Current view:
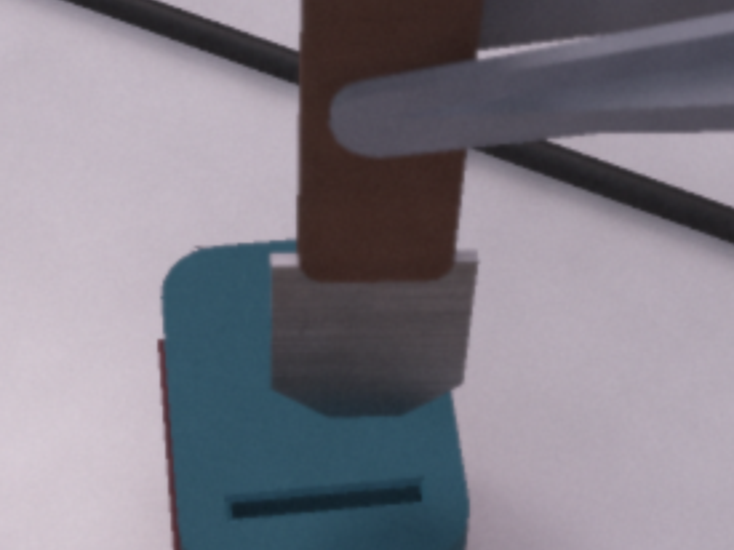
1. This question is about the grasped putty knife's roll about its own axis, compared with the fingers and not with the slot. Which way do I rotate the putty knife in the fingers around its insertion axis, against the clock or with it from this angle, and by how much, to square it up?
With the clock, 7°
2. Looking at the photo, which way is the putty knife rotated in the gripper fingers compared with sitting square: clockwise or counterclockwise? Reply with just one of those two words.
counterclockwise
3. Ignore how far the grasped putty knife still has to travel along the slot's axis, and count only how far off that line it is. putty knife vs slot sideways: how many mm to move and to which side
5.1 mm, left
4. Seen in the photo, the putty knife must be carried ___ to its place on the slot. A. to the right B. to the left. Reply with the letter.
B
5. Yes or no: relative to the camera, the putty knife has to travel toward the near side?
Yes
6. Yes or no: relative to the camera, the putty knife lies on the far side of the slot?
Yes
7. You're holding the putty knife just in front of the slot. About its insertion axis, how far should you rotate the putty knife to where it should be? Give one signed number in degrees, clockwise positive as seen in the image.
-3°
